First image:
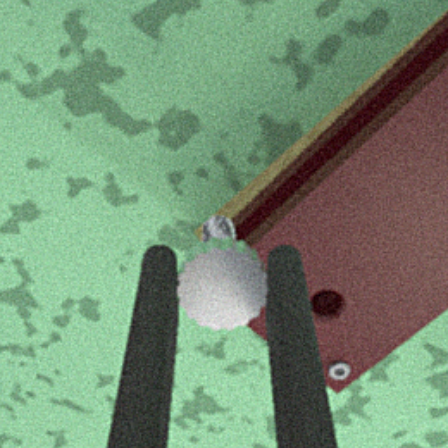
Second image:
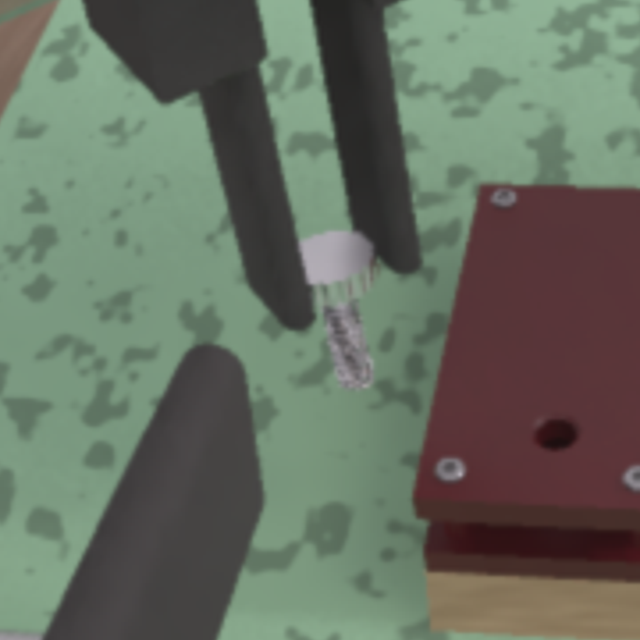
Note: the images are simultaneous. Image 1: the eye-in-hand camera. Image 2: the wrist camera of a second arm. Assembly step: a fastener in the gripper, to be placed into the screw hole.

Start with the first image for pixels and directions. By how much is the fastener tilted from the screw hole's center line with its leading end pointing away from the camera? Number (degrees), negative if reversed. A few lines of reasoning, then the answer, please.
Leading end at [218, 229]
20 mm back along its center line: [221, 276]
If it were straight, that would be at [217, 289]
The difference has a component of 11.9 px nearer to the camera
At about 5.21 px/mm, that's 11.9 / 5.21 = 2.3 mm
Its back end leans asin(2.3 / 20) = 7° that way, so its leading end points further from the camera
Answer: 7
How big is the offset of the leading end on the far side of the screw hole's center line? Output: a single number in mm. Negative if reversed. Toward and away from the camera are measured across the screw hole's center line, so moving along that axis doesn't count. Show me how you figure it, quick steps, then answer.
The first image: leading end at [218, 229], screw hole at [326, 305]
The second image: leading end at [356, 379], screw hole at [555, 431]
Let g be the gap along the axis, d the offset away from the first image's camera, and s the offset to the right in the first image
s ≈ -19.5 mm
In the first image it looks -17.7 mm out along the axis: 0.59 g + 0.81 d + 0.09 s = -17.7
In the second image it looks 11.0 mm out along the axis: 0.66 g - 0.57 d + 0.49 s = 11.0
Solving: g = 8.7 mm, d = -26.0 mm
Answer: -26.0
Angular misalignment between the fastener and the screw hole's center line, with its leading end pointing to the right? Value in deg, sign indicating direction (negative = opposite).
-3
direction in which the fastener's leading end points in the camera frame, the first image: [-0.04, -0.38, 0.92]
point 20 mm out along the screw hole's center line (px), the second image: [548, 346]
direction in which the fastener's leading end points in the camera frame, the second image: [0.06, 0.79, 0.61]
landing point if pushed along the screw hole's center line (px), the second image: [364, 415]
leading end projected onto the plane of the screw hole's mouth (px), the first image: [218, 208]
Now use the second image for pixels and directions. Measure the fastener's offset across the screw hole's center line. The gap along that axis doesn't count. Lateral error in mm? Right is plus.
-31.0 mm
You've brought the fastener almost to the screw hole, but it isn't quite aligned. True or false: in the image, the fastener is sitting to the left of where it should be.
True
